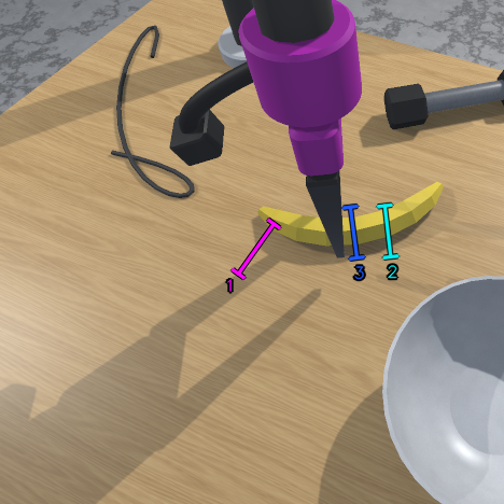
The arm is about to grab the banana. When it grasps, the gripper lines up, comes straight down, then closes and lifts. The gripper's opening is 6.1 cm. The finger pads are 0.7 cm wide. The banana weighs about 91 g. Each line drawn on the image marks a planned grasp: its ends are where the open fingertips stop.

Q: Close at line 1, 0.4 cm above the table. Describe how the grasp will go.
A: A finger hits the banana on the way in.
